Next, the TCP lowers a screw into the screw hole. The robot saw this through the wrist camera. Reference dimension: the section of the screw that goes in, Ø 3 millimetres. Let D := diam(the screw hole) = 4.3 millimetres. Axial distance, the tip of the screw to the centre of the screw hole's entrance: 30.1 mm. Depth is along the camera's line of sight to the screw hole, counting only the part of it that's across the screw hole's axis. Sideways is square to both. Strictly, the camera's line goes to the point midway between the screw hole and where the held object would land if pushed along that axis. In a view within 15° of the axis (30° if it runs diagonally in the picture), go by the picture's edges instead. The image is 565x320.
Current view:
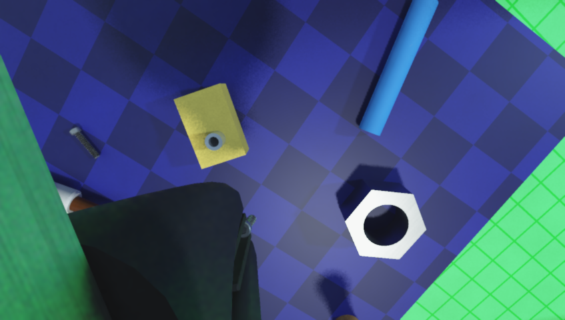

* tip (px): (252,219)
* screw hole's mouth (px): (213,141)
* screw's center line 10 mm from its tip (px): (246,225)
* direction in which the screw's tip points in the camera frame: [0.07, 0.00, 1.00]
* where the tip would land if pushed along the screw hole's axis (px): (259,189)
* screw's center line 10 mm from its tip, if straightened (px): (248,232)
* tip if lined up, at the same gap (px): (192,158)

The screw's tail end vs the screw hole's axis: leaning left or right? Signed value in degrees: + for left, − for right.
+10

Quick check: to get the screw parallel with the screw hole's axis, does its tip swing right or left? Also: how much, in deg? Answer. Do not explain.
10 degrees left

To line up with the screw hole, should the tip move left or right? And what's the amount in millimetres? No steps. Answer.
26.7 mm left

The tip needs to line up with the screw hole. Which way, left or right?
left

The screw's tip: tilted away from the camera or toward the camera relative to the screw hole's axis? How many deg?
10 degrees away

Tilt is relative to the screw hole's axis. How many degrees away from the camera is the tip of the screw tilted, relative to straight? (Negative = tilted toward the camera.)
10°

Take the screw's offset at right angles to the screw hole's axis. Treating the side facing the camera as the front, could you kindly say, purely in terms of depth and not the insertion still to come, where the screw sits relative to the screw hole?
Behind it

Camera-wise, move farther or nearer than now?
Nearer
